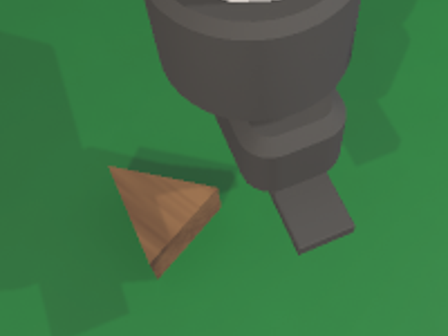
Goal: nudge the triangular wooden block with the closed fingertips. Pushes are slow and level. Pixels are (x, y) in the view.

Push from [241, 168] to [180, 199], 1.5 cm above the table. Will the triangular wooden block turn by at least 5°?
Yes
